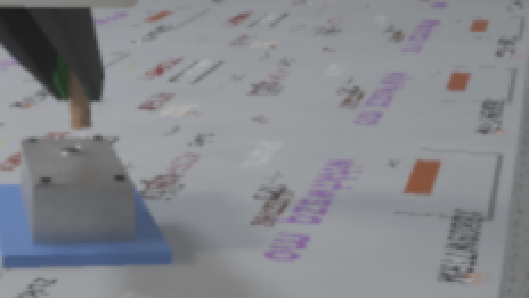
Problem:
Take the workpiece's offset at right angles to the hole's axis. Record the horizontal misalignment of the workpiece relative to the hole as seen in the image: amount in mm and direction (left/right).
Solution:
4.0 mm right

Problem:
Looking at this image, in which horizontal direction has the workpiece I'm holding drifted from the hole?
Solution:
To the right.

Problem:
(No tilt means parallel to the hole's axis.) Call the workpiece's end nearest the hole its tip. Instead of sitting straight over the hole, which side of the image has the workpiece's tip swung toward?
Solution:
Right

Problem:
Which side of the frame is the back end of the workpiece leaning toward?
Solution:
Left

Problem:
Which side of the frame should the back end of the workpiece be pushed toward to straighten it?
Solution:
Right
